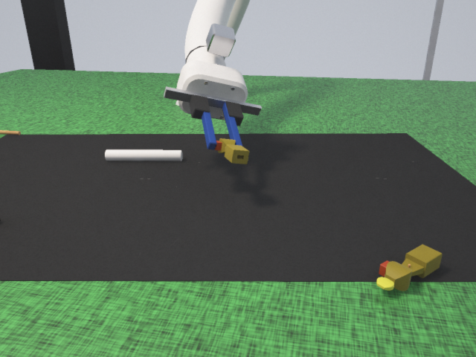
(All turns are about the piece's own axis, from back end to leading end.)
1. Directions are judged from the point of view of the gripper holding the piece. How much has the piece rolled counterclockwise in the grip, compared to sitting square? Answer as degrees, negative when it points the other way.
-3
